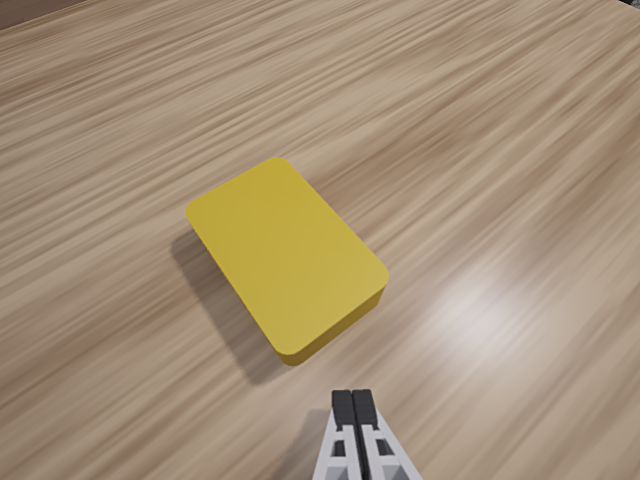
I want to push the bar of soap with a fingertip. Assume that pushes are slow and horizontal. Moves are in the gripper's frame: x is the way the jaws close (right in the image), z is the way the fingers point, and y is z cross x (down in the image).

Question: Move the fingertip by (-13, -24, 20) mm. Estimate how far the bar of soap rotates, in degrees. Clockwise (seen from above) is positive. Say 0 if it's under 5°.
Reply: 0

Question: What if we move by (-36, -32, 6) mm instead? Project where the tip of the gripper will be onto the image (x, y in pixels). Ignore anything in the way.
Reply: (243, 311)
